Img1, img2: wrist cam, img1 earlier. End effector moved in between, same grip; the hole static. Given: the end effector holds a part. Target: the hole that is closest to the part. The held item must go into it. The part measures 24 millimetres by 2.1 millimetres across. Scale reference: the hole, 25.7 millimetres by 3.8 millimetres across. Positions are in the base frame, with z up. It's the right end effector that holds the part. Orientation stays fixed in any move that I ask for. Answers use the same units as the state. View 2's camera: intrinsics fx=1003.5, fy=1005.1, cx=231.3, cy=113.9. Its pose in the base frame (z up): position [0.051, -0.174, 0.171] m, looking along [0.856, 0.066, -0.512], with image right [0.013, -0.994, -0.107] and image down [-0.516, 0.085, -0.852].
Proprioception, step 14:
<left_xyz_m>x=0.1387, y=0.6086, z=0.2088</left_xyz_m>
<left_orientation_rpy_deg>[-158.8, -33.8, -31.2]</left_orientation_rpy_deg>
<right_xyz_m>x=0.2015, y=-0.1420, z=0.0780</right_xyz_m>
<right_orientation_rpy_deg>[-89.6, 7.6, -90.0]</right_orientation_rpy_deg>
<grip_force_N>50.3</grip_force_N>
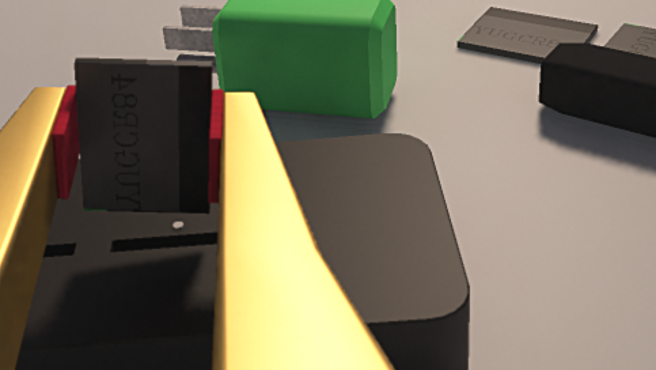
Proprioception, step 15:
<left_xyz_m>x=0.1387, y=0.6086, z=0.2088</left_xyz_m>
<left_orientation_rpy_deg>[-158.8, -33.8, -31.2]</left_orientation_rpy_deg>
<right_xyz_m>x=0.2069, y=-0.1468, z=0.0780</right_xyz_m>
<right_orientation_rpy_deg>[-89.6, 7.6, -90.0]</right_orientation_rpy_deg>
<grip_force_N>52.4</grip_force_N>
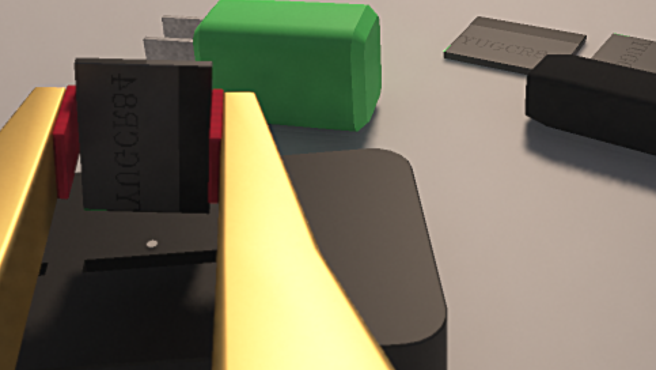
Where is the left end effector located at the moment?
x=0.1387, y=0.6086, z=0.2088
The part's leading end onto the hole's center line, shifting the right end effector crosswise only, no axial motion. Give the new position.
x=0.2000, y=-0.1469, z=0.0780
